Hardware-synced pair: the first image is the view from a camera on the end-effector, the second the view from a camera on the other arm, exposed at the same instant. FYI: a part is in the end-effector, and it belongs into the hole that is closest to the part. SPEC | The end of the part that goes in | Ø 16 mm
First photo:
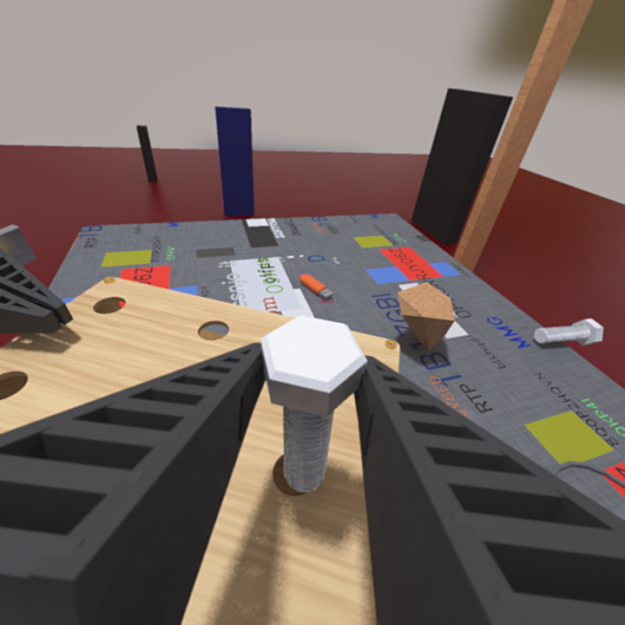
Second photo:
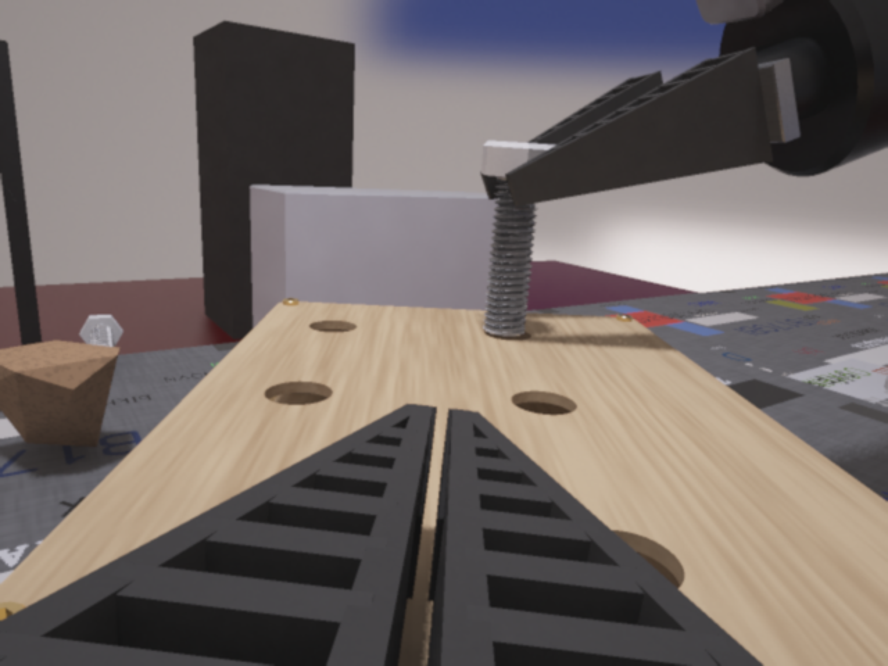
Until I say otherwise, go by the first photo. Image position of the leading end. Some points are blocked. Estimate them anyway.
[304, 471]

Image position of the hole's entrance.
[295, 472]

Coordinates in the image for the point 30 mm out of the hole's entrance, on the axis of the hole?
[299, 428]

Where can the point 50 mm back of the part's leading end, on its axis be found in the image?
[310, 387]

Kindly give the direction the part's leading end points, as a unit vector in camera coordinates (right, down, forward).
[-0.05, 0.79, 0.61]

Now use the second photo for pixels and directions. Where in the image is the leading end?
[503, 330]

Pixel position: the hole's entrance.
[507, 334]

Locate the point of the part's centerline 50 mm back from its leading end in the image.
[517, 193]

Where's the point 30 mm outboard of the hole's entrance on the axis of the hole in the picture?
[515, 252]

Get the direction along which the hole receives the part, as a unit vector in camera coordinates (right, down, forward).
[-0.06, 0.96, 0.26]

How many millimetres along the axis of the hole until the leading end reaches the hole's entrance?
0 mm

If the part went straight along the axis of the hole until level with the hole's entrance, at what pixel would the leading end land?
[503, 331]

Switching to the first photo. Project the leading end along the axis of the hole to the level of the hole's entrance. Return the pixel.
[304, 472]

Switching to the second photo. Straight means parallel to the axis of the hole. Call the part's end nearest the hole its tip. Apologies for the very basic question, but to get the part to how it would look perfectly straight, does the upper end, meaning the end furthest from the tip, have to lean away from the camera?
Yes

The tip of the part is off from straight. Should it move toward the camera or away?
toward

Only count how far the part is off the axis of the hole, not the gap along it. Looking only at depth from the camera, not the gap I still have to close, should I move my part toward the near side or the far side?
Toward the near side.
